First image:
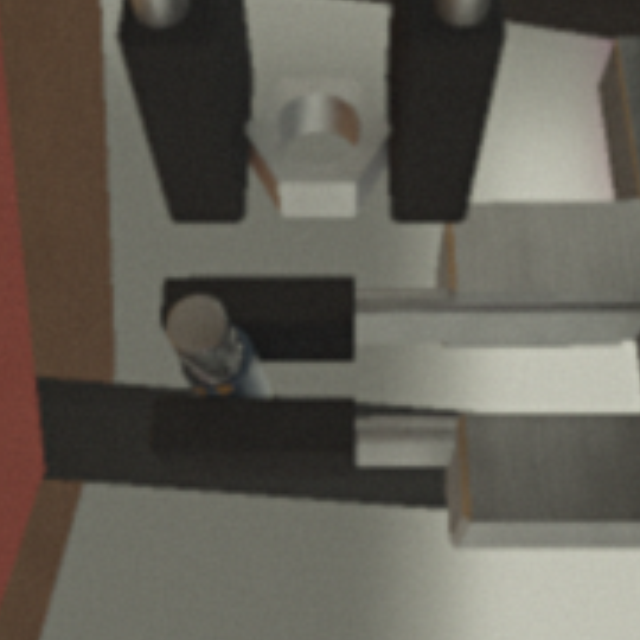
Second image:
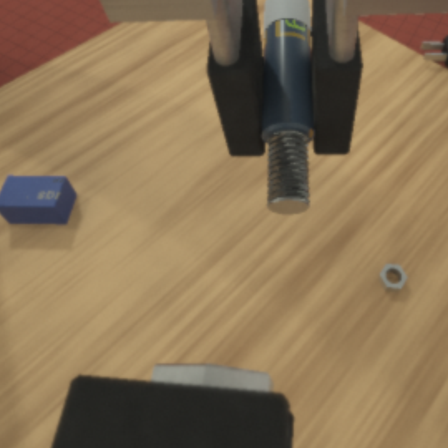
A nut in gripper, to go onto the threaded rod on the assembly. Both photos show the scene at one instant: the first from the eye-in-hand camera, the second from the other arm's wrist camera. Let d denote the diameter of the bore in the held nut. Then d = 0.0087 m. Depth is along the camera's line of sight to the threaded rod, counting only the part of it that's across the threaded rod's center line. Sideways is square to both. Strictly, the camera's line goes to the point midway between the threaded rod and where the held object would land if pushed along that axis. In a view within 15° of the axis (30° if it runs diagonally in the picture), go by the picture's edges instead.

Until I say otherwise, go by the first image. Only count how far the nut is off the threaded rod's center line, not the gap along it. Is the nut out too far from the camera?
Yes
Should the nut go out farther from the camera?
No
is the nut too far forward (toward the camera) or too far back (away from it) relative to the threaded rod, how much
too far back, 1.0 mm
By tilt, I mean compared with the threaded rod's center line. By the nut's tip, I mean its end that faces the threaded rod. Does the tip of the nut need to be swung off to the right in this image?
Yes.
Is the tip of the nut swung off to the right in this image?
No.
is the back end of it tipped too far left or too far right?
right
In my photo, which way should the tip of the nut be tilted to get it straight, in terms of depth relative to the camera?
Away from the camera
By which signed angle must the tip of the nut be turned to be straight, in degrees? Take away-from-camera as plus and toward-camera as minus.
+3°
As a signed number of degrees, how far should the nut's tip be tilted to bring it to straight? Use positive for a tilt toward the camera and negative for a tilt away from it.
-3°
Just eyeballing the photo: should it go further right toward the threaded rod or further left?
It should go further left.
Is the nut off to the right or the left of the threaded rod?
It's off to the right.
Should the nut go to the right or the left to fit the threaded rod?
It should go to the left.
